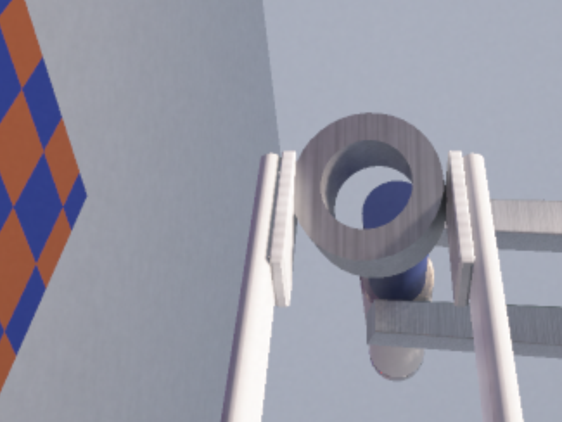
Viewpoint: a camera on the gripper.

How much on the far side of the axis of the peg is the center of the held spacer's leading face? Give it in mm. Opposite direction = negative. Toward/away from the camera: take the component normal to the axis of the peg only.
-2
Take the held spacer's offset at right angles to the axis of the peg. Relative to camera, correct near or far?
Far
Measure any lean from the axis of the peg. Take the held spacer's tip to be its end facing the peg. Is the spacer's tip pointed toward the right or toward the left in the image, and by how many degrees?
Toward the right, 6.3°
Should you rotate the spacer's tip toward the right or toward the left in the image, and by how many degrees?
Toward the left, 6.3°
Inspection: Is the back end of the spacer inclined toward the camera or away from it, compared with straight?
The back end is inclined 4.1° toward the camera.
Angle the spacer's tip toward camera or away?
toward
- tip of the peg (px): [397, 213]
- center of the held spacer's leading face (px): [376, 206]
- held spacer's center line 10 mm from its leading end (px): [368, 189]
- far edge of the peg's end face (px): [396, 180]
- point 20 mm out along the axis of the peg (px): [397, 170]
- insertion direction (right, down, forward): [0.03, 0.51, 0.86]
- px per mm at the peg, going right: 5.3
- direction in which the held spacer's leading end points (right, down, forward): [0.14, 0.44, 0.89]
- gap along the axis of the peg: 10 mm
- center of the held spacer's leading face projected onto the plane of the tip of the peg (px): [377, 226]
